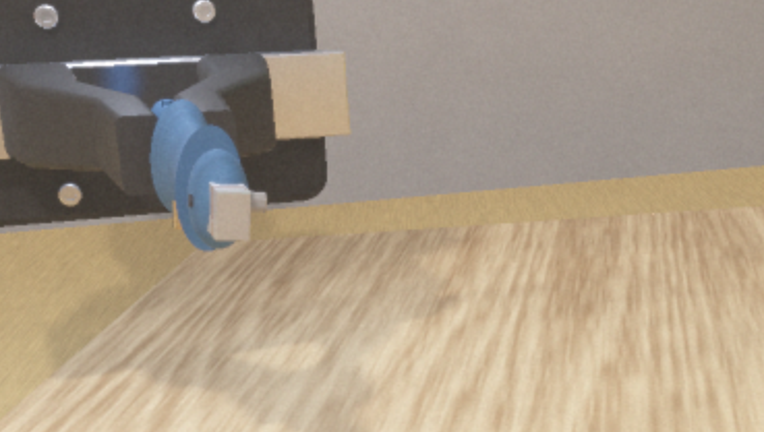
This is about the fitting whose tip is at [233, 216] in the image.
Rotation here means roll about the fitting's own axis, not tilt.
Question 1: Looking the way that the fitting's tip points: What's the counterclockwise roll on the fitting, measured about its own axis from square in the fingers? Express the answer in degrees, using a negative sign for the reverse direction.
+7
